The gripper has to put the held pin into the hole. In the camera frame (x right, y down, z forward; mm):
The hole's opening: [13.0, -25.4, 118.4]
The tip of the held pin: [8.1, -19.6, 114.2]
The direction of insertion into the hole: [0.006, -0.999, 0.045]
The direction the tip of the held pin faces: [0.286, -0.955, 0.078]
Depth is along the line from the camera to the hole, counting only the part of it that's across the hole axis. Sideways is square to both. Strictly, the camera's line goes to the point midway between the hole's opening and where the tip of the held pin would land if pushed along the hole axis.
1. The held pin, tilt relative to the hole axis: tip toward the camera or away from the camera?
away
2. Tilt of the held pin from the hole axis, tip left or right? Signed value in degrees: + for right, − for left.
+16
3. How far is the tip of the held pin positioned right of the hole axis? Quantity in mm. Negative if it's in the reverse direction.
-4.5
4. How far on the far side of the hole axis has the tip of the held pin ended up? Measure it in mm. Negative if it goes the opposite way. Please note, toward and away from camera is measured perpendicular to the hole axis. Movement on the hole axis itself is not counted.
-4.4
